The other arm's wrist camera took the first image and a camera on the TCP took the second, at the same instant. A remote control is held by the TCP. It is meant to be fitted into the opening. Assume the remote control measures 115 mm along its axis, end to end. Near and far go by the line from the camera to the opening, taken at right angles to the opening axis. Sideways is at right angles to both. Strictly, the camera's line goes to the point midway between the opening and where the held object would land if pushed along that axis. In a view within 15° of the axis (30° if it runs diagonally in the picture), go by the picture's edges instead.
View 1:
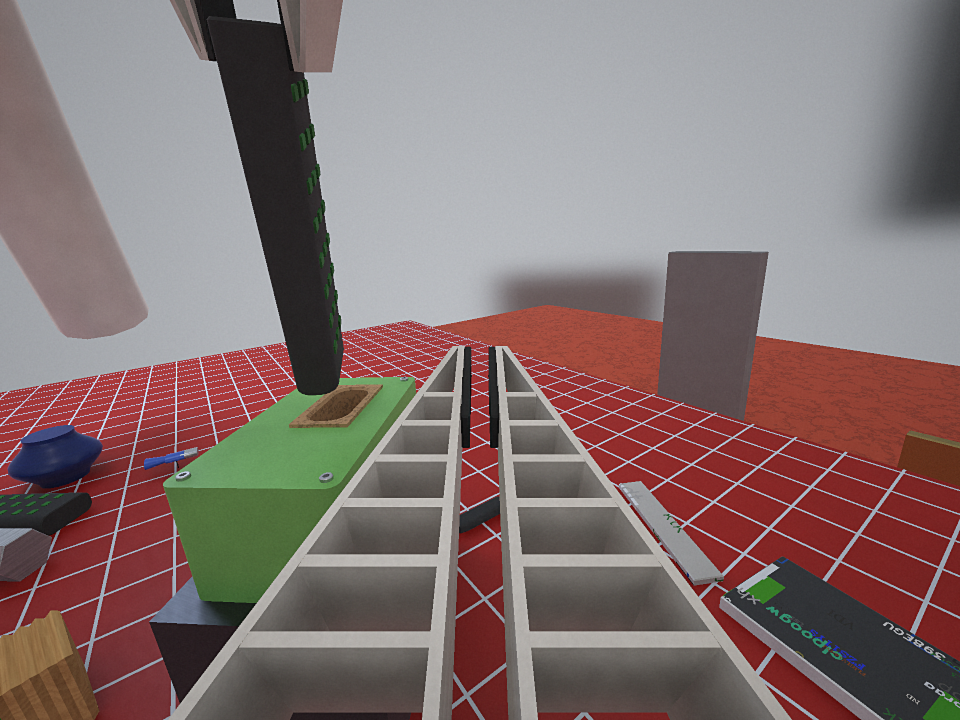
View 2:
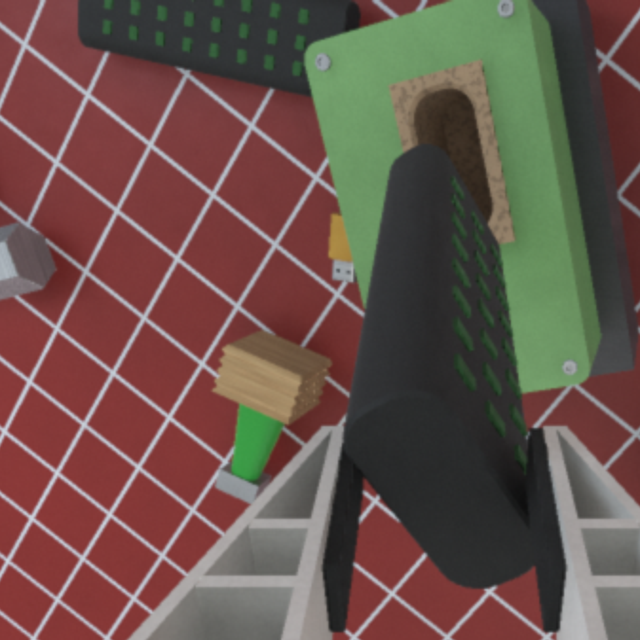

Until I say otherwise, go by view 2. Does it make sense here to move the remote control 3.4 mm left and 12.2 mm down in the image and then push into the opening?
Not yet. That move goes the wrong way. Swing the remote control's back end 13 degrees left and 16 degrees up in the image, pivoting on its tip. Twist it 16 degrees clockwise, as seen from its back end. Move the remote control 3.4 mm left and 12.2 mm up in the image. Then push it straight in.
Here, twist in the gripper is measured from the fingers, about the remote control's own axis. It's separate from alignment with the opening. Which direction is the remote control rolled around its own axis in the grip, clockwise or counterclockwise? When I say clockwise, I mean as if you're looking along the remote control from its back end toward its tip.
counterclockwise
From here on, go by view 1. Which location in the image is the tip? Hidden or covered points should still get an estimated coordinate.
x=322, y=367
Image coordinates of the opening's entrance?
x=340, y=402
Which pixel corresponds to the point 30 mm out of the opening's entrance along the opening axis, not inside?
x=330, y=341
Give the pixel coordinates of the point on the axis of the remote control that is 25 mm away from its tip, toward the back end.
x=312, y=317
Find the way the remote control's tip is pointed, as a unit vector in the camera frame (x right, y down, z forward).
[-0.08, 0.80, 0.60]
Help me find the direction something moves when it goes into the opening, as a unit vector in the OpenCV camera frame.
[0.05, 0.95, 0.29]
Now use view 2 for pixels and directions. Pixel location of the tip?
x=446, y=215
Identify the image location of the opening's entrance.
x=452, y=164
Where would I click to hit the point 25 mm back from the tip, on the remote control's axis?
x=446, y=253
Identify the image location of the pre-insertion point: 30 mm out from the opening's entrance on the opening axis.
x=423, y=164
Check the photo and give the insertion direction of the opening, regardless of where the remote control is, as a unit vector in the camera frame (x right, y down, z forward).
[0.24, -0.32, 0.92]
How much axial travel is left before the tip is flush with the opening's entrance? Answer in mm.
21.6 mm
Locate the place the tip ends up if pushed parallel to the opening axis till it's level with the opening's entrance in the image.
x=464, y=210
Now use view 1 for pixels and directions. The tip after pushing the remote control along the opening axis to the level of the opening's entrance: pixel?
x=330, y=413
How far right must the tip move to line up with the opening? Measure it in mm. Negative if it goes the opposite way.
5.3
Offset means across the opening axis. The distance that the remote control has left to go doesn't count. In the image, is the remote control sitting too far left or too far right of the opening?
Left
